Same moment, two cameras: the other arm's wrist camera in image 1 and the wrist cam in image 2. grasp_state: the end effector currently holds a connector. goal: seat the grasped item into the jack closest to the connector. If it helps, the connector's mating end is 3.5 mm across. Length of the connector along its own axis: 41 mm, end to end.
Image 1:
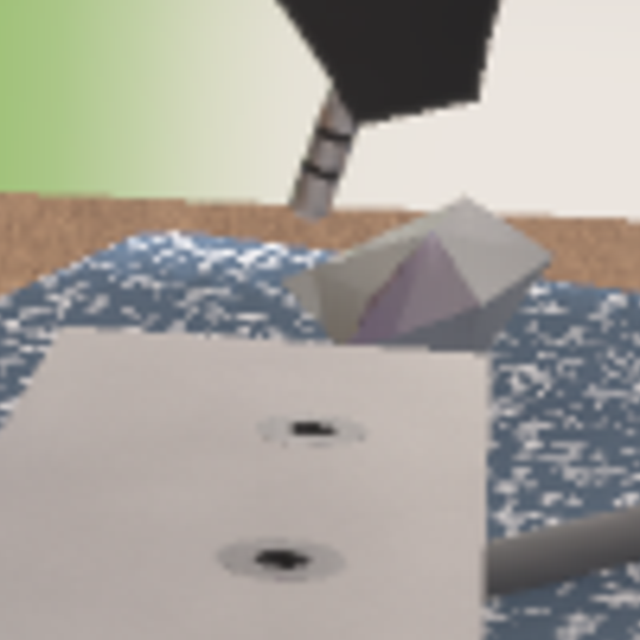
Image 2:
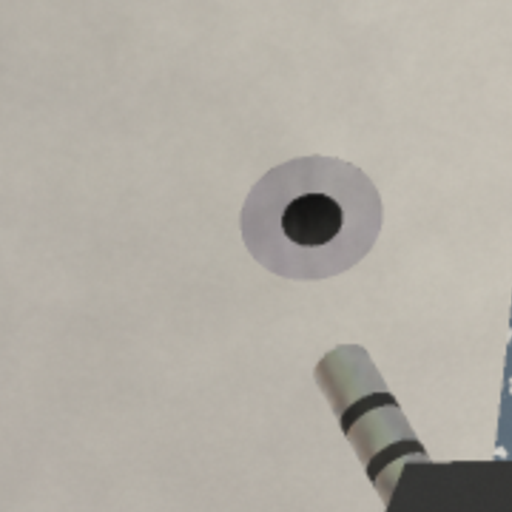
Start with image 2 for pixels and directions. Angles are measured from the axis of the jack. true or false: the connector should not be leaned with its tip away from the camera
false
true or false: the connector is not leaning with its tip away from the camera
true
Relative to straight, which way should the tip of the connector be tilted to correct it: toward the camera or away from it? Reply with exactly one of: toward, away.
away
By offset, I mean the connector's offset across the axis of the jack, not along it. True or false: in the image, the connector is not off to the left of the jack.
False
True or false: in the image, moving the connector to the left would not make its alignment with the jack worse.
False
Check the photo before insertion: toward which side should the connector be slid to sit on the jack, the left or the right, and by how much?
The right, 1 mm
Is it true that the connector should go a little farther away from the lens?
Yes
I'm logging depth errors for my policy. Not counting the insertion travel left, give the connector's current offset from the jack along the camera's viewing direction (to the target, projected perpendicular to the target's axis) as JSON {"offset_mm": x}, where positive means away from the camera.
{"offset_mm": -2}
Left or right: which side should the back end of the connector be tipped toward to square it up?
Left
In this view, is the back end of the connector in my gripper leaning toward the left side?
No
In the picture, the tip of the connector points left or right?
left
